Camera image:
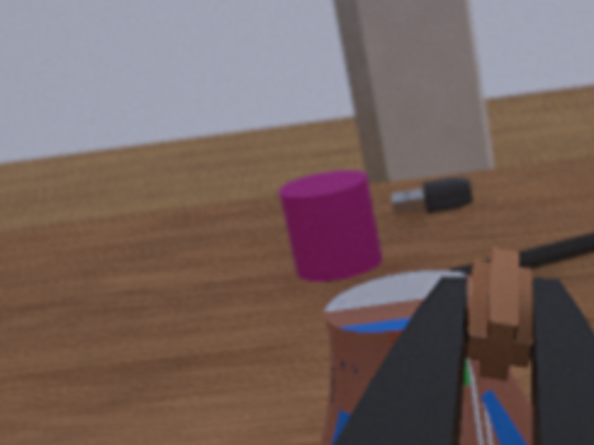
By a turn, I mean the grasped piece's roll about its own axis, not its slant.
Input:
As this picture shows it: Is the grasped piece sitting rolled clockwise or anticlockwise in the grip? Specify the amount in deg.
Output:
9° clockwise

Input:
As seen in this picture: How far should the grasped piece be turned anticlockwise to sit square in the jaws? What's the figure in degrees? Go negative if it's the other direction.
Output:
9

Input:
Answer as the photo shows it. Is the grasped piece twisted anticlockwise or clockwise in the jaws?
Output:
Clockwise
